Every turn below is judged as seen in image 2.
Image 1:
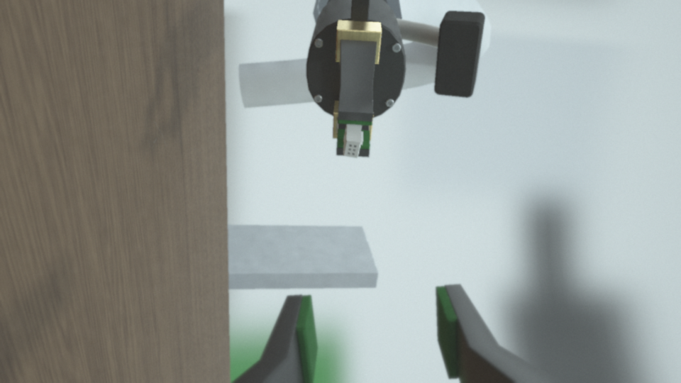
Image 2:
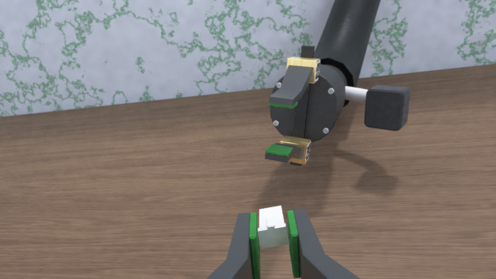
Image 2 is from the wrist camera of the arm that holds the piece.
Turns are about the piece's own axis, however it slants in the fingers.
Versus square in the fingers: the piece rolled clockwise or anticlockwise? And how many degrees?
Anticlockwise, 6.8°
